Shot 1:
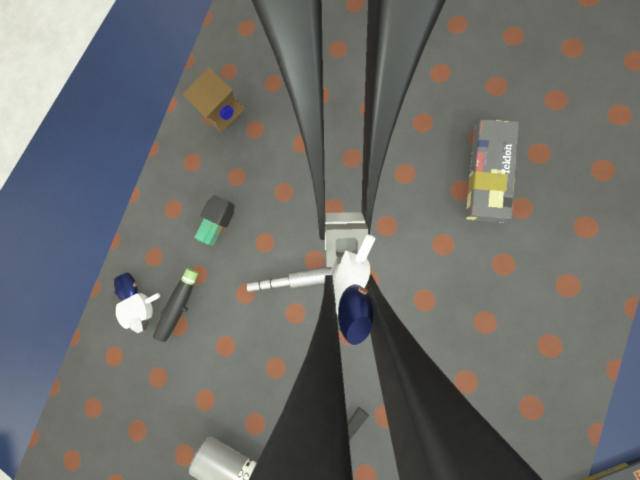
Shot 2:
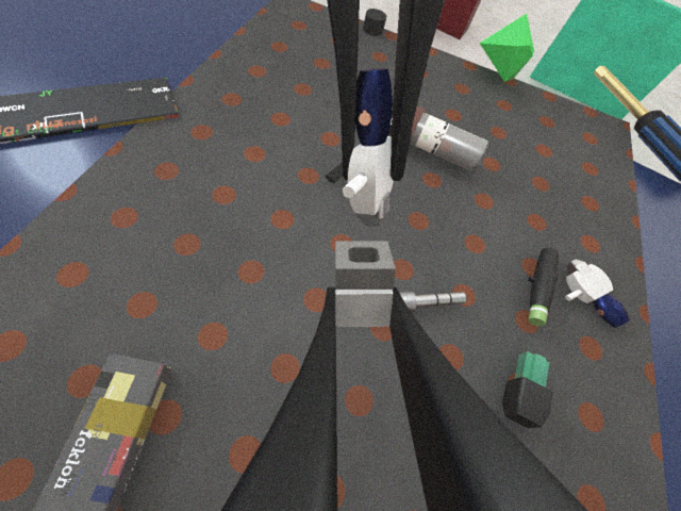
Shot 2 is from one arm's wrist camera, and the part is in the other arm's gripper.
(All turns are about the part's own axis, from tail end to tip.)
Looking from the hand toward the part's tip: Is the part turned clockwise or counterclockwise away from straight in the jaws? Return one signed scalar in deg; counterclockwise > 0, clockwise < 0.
-22

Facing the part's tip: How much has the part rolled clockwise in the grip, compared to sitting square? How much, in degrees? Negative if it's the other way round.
-22

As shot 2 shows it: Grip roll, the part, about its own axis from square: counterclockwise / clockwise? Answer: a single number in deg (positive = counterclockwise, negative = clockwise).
-22

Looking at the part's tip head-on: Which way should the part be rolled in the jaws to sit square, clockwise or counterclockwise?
Clockwise
